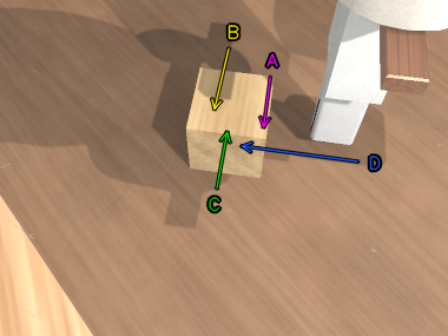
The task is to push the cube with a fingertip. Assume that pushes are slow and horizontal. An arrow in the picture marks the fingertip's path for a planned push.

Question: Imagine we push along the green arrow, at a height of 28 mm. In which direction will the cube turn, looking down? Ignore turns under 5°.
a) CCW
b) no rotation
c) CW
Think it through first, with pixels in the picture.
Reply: The push goes from [216, 188] to [227, 132].
In the picture, it goes mostly up.
The center of mass is at [230, 123]. Projected to the push's height, it's at [231, 110].
The push's line passes through the center of mass.
Pushing up, through the center of mass, slides it with almost no turn.
Answer: b
